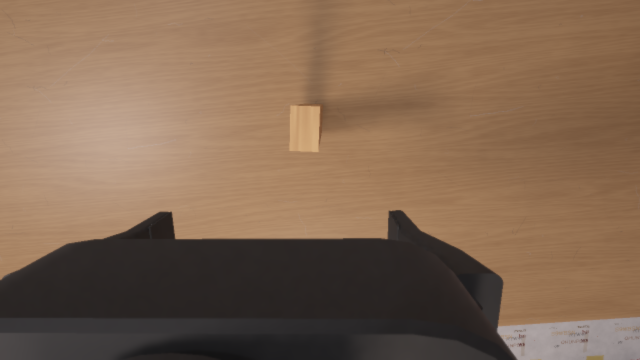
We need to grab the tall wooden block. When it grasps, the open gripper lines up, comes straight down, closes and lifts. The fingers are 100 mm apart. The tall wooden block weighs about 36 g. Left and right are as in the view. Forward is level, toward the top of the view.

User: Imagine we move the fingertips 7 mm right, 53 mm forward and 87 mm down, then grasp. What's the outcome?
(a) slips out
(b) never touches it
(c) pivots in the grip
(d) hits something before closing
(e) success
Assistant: e
